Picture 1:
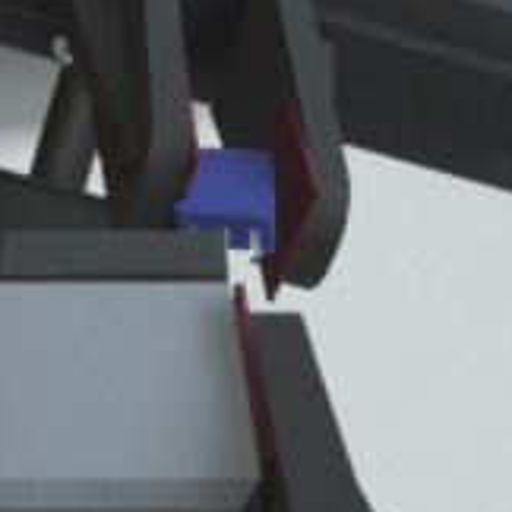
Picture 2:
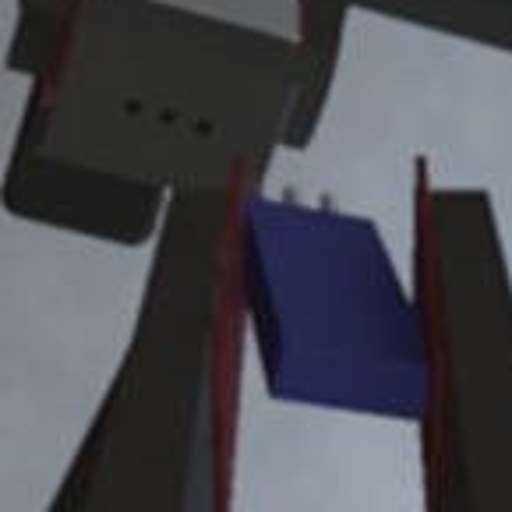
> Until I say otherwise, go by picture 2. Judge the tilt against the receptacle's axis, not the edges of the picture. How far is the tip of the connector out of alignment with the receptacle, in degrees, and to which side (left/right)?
7 degrees, left

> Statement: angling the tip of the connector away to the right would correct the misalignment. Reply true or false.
true

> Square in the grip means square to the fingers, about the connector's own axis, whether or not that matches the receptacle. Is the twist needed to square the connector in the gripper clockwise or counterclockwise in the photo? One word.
counterclockwise

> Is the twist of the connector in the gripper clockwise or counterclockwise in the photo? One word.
clockwise

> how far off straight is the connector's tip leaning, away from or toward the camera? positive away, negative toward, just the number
+6°

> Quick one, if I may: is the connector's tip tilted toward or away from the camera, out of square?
Away

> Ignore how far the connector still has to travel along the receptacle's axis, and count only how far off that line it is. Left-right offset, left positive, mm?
-11.7 mm

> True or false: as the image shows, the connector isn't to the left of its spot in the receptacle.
True

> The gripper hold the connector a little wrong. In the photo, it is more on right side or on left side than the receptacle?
Right side

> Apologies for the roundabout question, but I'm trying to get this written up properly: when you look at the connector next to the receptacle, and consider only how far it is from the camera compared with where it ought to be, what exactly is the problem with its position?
It's too far from the camera

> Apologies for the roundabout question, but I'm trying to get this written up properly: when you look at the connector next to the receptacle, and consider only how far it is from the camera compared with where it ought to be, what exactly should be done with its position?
Move it closer to the camera

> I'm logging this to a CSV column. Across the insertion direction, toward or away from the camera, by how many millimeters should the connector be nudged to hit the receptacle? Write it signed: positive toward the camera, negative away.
2.1
